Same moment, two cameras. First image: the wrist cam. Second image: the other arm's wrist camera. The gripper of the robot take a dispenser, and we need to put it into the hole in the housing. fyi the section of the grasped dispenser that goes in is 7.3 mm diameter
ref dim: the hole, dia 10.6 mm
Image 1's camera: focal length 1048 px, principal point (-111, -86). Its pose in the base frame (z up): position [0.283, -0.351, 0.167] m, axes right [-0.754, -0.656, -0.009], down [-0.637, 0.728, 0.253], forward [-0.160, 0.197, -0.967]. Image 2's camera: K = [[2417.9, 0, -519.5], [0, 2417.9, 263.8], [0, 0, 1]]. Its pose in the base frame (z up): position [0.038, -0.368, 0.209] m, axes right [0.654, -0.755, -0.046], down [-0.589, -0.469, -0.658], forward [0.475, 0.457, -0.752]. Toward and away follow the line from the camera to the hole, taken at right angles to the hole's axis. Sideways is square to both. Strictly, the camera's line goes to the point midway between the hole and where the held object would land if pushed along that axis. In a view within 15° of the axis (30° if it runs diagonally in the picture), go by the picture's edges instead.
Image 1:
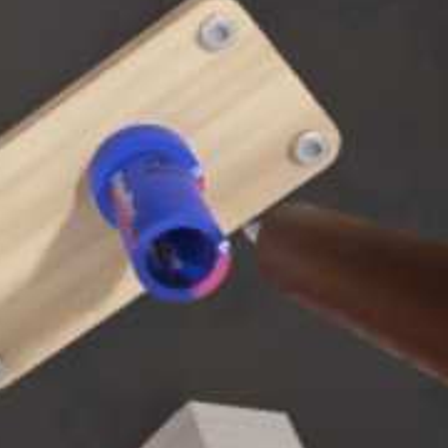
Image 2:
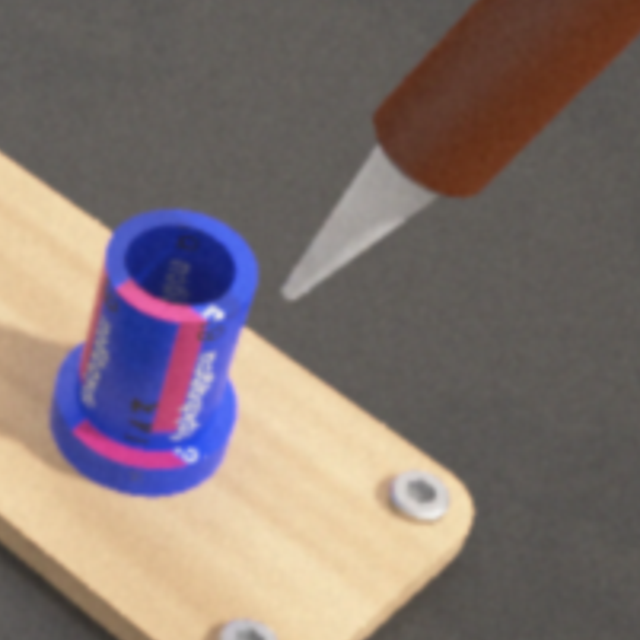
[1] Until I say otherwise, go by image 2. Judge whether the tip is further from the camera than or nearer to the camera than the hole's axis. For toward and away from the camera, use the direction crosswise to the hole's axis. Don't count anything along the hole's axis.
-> nearer
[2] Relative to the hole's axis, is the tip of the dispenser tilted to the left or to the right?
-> left
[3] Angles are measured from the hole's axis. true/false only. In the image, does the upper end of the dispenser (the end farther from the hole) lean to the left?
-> false
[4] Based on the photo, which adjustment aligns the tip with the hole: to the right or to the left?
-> left
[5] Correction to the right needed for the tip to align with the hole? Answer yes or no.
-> no
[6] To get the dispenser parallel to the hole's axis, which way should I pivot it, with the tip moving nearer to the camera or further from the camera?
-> further
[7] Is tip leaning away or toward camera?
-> toward
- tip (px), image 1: (248, 228)
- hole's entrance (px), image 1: (181, 258)
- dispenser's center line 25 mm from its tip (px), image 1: (315, 256)
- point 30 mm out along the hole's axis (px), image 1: (246, 400)
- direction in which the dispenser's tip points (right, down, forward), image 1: [0.02, 0.16, 0.99]
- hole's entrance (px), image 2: (180, 265)
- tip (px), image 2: (288, 293)
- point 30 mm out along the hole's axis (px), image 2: (238, 39)
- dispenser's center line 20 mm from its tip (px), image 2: (424, 153)
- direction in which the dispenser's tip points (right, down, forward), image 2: [-0.36, 0.62, 0.69]
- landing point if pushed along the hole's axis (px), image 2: (279, 323)
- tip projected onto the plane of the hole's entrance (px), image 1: (238, 211)
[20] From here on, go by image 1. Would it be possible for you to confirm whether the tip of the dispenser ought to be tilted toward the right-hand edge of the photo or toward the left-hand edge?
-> It ought to be tilted toward the right-hand edge.
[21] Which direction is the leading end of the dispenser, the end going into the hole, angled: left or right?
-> left
